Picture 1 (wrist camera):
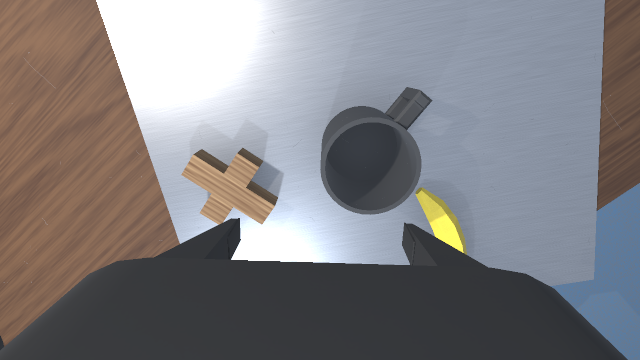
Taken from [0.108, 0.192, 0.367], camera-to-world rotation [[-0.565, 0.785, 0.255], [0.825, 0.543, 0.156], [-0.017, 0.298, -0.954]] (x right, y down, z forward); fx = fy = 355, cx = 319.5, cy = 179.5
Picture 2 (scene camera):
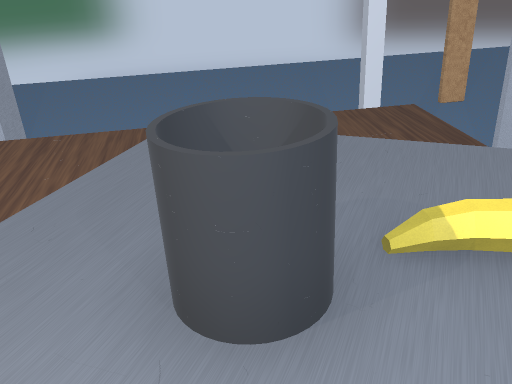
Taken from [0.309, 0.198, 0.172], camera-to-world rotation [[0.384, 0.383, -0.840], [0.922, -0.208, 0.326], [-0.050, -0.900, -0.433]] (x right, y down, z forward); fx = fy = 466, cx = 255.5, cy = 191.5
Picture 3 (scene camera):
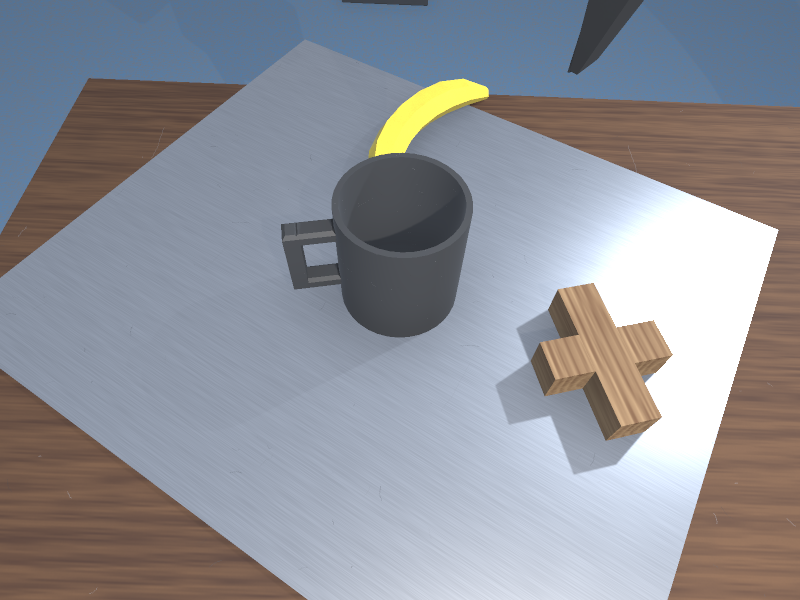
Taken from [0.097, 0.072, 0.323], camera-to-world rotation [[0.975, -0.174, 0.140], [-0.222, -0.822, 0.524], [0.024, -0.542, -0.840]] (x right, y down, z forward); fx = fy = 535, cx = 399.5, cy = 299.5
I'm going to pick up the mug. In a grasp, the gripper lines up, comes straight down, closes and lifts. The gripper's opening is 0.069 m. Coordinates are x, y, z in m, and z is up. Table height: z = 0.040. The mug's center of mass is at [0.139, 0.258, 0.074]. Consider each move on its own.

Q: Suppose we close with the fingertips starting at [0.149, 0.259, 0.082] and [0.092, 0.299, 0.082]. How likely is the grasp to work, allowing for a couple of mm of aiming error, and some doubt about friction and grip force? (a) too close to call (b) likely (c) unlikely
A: b

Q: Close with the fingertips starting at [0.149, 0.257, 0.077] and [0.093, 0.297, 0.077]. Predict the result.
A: It's held firmly, and lifts cleanly.

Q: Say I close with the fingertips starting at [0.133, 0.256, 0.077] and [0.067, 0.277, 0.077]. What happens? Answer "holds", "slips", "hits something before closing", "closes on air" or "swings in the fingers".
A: holds
